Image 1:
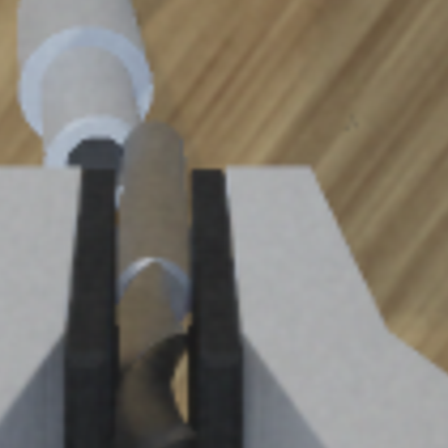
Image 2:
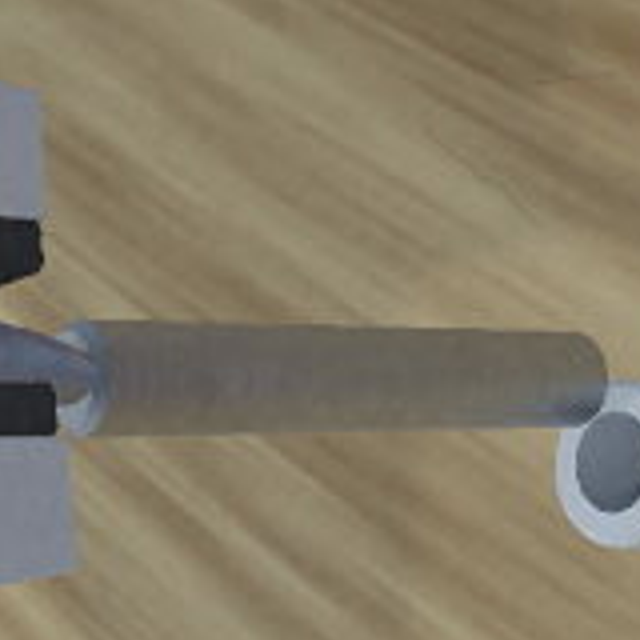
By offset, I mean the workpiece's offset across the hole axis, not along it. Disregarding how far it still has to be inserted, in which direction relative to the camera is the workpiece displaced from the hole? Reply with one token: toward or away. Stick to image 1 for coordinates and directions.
toward

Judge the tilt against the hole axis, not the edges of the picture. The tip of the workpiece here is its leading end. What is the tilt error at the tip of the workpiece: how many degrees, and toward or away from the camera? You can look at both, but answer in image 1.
6° away from the camera

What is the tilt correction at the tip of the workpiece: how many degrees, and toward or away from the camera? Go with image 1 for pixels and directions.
6° toward the camera

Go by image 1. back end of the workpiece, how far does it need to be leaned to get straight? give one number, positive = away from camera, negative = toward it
+6°

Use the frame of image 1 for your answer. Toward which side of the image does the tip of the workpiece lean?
Right

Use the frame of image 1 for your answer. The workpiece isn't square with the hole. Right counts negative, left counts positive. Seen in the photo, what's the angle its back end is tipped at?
4°

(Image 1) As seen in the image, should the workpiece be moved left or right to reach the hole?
Left
